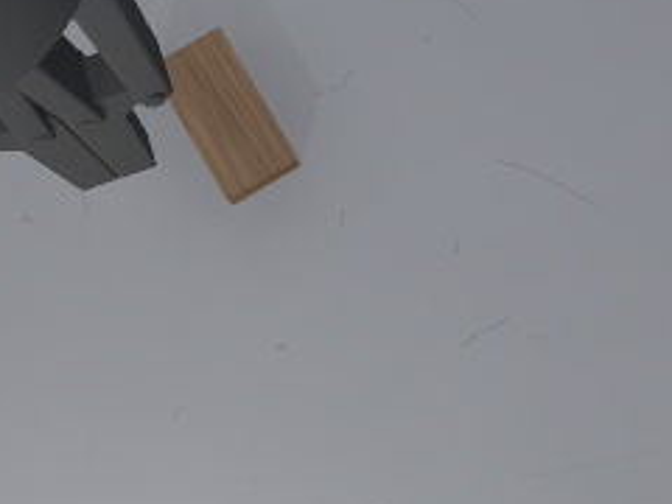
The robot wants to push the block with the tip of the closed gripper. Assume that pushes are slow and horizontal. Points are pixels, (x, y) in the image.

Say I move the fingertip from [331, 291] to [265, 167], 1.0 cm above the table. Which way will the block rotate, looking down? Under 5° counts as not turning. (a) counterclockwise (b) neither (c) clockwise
b
